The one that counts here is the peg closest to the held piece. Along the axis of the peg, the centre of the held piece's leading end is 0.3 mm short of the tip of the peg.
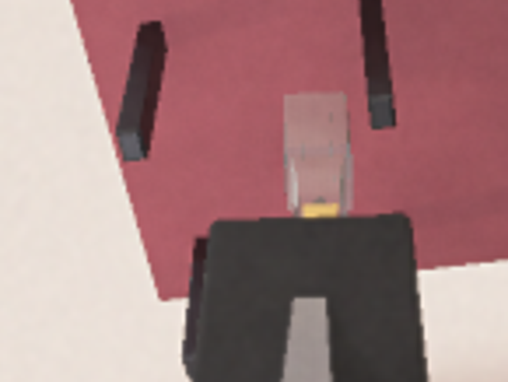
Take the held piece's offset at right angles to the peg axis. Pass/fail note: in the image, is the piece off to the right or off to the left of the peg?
Off to the left
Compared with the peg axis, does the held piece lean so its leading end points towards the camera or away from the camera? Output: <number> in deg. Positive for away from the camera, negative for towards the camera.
0
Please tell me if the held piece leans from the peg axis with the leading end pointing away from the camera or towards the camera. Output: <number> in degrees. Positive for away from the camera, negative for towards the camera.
0
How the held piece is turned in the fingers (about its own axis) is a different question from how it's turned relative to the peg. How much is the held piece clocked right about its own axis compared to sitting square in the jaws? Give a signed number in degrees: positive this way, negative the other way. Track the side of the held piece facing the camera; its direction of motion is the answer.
0
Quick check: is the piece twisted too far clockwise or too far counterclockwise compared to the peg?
clockwise
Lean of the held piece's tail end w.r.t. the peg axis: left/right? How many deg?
1° right
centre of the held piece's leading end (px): [315, 124]
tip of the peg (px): [382, 114]
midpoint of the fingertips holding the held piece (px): [314, 309]
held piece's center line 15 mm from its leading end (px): [318, 179]
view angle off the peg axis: 30°
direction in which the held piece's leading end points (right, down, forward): [-0.03, -0.67, 0.74]
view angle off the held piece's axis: 31°
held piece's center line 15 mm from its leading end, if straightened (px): [316, 178]
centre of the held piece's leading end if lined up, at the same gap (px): [382, 115]
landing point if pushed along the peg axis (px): [315, 124]
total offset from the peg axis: 0.010 m
